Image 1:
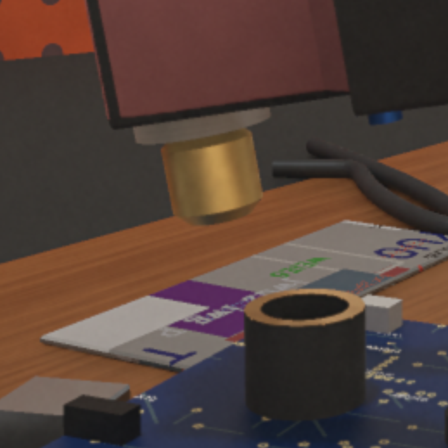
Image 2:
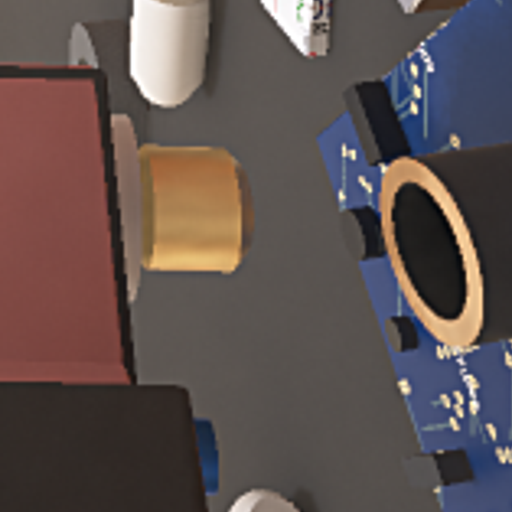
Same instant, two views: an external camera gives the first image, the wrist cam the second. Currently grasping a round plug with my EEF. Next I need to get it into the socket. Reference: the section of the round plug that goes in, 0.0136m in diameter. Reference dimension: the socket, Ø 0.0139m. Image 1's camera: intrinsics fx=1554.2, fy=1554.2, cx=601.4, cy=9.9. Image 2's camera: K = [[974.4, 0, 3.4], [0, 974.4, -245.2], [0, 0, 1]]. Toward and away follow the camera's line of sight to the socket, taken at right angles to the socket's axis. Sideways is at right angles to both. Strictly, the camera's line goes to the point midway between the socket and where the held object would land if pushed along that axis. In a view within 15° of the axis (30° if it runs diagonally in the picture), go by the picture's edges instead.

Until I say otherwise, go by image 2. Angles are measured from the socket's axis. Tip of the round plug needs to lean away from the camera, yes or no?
Yes
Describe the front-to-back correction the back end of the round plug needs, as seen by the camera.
Leaning toward the camera
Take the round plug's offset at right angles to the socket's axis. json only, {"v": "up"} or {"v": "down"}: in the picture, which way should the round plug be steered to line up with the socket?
{"v": "down"}
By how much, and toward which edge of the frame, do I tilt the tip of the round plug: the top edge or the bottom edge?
9° toward the top edge
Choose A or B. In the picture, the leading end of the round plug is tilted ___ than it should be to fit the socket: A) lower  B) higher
A
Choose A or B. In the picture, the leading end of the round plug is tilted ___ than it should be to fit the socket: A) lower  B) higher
A
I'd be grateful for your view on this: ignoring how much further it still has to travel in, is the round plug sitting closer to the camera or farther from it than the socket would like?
farther
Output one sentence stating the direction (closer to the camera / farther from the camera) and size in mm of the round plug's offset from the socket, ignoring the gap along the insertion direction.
The round plug is 11 mm farther from the camera.
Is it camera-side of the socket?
No.
